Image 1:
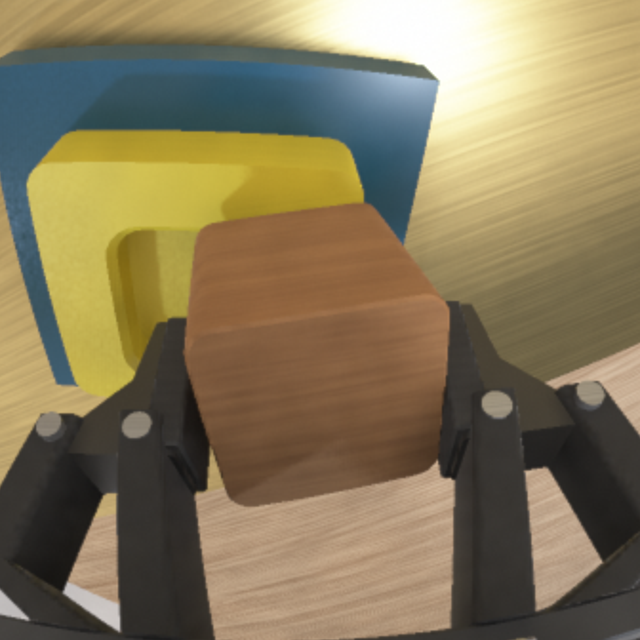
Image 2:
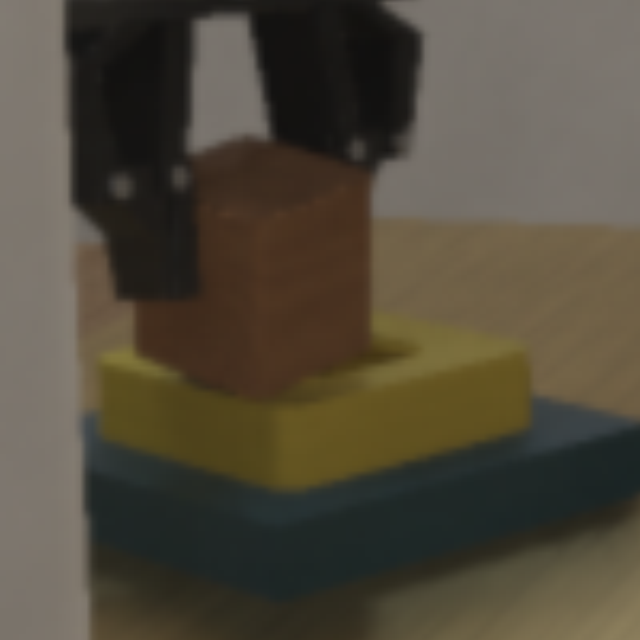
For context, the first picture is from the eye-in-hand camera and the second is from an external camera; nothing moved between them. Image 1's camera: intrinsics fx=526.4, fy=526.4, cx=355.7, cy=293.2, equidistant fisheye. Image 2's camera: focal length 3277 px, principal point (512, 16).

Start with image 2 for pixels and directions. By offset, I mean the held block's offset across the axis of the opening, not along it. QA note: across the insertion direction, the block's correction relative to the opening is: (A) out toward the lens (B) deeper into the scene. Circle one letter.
B
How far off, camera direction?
20 mm too close to the camera.
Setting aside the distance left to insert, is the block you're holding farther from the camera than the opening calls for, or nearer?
Nearer
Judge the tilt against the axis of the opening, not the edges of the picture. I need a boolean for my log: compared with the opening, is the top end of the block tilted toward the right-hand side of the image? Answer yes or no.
yes
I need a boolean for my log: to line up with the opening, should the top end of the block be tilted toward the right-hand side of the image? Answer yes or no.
no
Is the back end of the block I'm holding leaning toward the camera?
Yes.
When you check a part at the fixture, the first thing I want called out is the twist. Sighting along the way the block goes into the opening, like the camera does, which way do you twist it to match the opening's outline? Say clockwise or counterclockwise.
clockwise
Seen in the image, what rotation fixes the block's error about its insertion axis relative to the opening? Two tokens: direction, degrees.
clockwise 9
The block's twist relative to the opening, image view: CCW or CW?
CCW
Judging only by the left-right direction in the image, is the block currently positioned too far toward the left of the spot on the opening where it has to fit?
Yes
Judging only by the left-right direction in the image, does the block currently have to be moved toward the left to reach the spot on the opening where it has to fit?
No
